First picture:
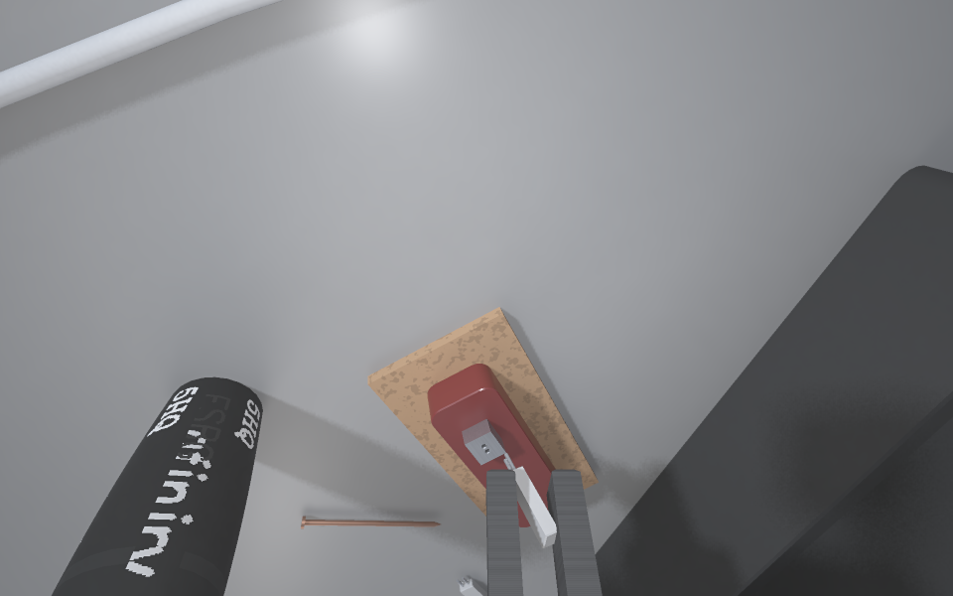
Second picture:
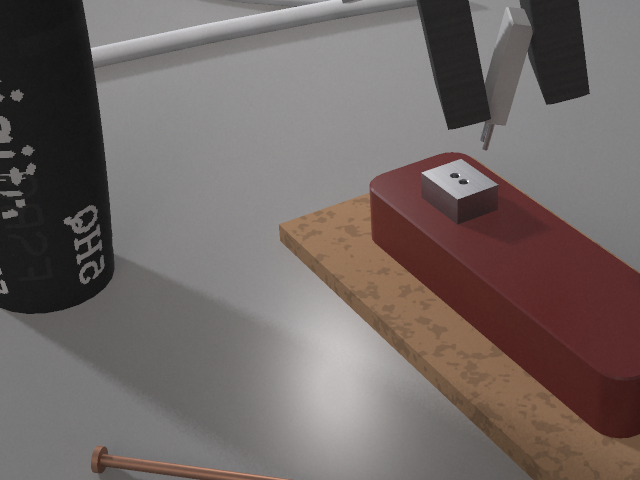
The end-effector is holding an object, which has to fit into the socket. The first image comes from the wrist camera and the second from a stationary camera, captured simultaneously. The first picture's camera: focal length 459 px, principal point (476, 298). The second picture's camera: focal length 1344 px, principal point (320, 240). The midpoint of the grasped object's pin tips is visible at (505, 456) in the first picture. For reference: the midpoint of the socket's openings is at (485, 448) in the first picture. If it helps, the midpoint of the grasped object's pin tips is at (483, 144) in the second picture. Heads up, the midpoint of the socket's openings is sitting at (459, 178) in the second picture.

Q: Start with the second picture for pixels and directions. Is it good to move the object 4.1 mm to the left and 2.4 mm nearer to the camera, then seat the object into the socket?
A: Not yet. Swing the object's back end 13° to the left and 3° further from the camera, pivoting on its tip. Roll it 27° anticlockwise, as seen from its back end. Then make that move, and slide it straight in.
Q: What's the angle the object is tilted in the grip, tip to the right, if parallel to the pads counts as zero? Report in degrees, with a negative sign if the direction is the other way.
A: -23
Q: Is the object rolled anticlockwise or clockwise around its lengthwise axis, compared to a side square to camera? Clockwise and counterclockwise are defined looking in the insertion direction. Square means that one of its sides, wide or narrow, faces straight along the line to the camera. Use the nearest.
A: anticlockwise
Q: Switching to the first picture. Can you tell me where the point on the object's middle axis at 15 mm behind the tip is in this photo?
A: (532, 505)
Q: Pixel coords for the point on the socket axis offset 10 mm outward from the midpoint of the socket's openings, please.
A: (493, 478)
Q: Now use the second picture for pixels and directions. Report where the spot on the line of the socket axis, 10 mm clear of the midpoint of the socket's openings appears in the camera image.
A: (459, 126)
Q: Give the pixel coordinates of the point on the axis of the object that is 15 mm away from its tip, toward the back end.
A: (505, 67)
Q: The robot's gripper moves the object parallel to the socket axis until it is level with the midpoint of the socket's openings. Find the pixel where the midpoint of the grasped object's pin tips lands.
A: (483, 171)
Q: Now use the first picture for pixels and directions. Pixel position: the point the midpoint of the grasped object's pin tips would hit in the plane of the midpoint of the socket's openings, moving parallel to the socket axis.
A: (501, 442)
